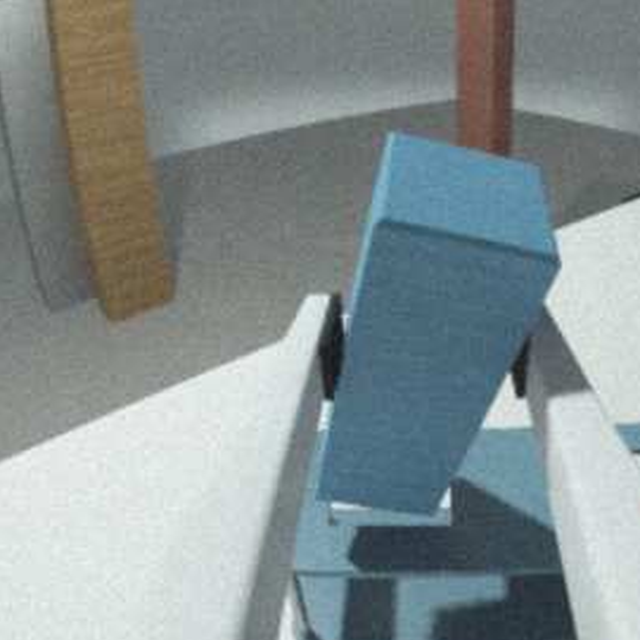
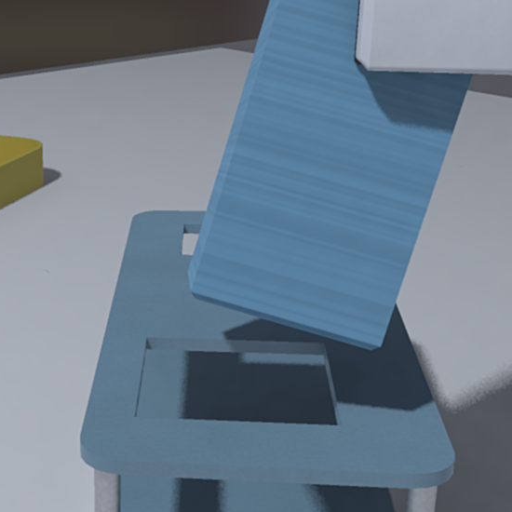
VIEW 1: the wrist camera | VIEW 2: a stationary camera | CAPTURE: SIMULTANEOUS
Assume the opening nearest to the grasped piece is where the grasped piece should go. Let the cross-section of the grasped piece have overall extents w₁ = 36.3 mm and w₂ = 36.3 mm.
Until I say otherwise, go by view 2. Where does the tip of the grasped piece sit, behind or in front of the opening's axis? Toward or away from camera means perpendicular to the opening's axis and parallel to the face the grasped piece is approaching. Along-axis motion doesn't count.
in front
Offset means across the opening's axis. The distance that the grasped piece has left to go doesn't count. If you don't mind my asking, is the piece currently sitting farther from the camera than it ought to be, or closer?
closer
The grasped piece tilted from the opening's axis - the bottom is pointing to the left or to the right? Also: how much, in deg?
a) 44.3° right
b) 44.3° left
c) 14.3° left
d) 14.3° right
c
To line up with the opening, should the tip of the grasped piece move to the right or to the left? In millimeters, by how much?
left, 7.1 mm
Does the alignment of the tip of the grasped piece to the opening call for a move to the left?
yes
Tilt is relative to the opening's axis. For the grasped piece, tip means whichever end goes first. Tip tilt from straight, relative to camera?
15.5° toward the camera.
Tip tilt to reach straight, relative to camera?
15.5° away from the camera.
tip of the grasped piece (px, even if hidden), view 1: (378,461)
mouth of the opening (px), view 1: (391,483)
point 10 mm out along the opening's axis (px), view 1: (389,461)
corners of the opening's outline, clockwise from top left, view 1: (339,446), (447,445), (451,524), (327,524)
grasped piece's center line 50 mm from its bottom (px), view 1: (412,358)
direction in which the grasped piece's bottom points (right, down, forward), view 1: [-0.25, 0.69, 0.68]
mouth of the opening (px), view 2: (235,377)
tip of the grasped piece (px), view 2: (274,312)
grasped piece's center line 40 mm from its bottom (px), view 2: (336,116)
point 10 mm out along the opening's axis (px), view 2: (237,333)
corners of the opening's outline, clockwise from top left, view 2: (146,337), (324,343), (341,425), (134,417)
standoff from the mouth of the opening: 16.3 mm
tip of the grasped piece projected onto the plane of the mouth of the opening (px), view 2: (270,385)
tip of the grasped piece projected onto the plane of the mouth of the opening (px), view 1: (381,497)
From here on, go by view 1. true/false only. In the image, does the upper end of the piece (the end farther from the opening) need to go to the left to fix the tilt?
true
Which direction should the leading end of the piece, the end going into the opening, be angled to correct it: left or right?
right
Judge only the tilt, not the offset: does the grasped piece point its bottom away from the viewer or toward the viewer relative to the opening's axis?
away
